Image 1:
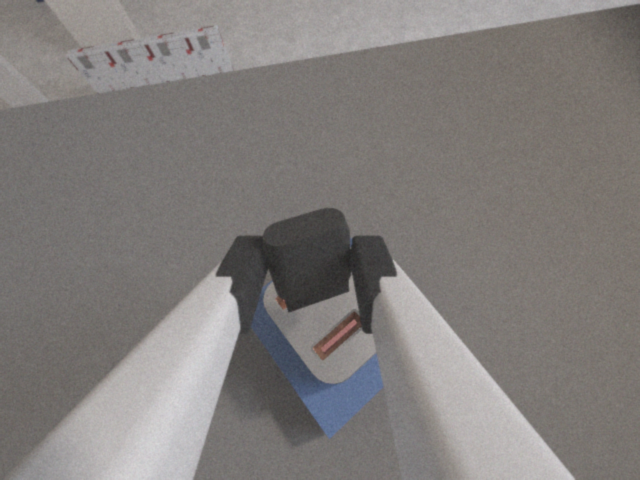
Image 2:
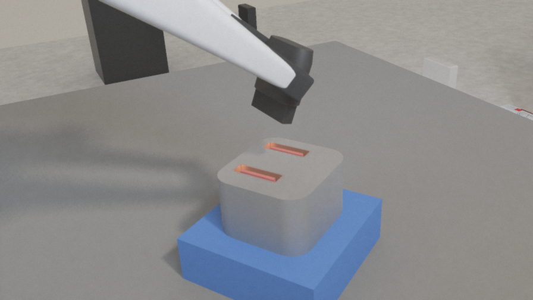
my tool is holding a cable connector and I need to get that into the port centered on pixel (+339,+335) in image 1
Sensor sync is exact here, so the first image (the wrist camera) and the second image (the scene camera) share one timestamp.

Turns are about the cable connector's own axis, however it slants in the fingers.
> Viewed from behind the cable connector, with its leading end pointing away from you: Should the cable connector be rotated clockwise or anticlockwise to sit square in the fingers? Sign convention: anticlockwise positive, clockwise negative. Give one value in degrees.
-19

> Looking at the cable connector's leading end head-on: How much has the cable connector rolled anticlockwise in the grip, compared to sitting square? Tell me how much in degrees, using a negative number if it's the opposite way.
-19

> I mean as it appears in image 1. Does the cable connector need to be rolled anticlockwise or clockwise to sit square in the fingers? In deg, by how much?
19° clockwise

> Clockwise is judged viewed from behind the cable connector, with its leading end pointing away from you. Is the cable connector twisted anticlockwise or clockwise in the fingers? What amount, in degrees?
19° anticlockwise

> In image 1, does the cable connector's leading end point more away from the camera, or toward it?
Away
